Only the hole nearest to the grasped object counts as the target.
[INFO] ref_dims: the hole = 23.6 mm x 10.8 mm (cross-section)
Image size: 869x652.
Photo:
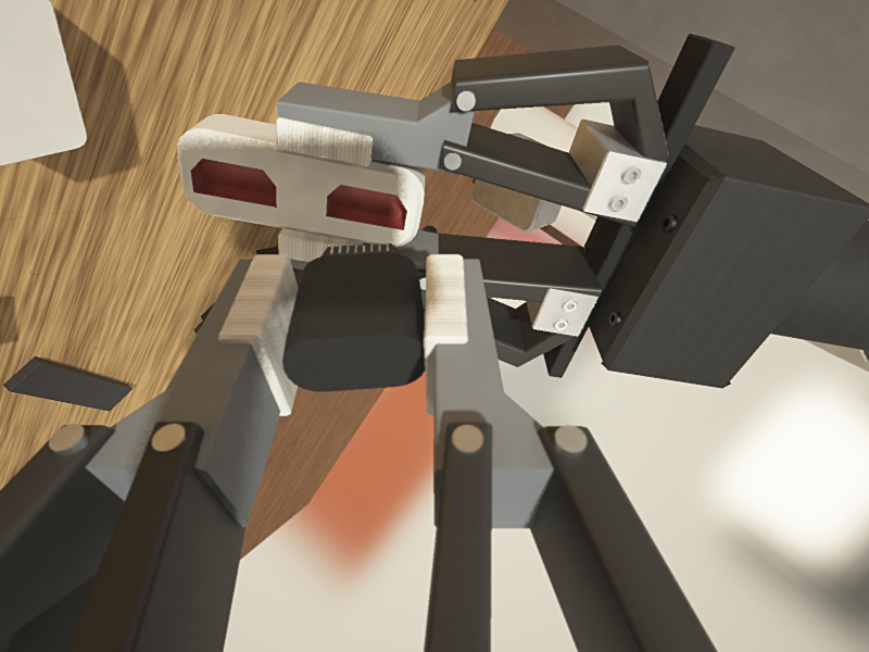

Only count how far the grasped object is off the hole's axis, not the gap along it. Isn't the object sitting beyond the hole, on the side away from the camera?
Yes
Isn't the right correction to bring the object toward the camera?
Yes
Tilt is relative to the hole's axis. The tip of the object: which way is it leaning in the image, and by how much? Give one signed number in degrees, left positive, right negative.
5.4°
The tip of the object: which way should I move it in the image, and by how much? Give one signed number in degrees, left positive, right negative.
-5.4°
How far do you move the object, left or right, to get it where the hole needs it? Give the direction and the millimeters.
2.5 mm left
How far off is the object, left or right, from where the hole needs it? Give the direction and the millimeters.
2.5 mm right
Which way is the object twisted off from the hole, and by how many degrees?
Counterclockwise, 11.4°
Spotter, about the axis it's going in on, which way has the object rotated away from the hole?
Counterclockwise
